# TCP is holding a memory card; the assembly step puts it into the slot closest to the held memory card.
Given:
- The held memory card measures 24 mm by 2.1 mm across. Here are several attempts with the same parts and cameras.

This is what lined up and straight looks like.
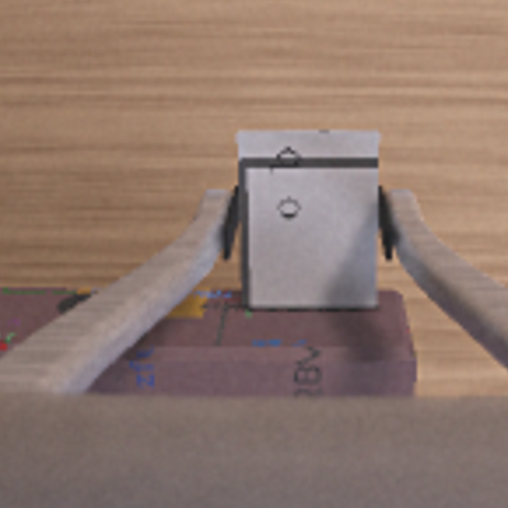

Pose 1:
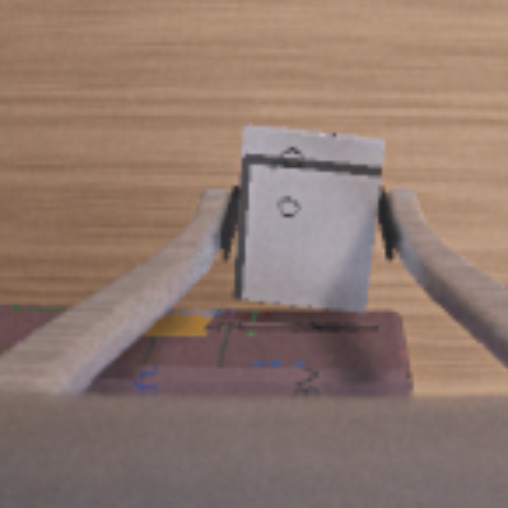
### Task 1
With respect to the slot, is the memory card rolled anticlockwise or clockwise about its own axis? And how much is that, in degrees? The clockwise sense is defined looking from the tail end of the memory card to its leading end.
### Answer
Clockwise, 3.0°
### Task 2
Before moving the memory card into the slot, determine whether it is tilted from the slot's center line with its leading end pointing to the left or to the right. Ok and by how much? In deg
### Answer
Left, 4.8°
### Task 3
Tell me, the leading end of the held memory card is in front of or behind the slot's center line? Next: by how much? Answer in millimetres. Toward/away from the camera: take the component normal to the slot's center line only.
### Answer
In front, 2 mm
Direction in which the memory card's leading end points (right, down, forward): [-0.08, 0.94, 0.33]
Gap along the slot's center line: 5 mm

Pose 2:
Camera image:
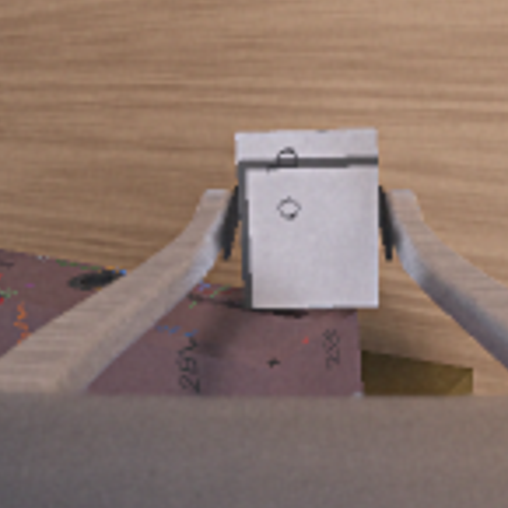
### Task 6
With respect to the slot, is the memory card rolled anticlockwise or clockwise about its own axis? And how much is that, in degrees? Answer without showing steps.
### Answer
Anticlockwise, 31.9°
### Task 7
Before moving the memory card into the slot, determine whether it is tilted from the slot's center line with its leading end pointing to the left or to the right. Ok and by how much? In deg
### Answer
Left, 2.3°
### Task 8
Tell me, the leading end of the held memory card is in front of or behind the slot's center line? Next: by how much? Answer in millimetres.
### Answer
In front, 7 mm
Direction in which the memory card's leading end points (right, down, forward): [0.03, 0.96, 0.28]
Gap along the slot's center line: 1 mm
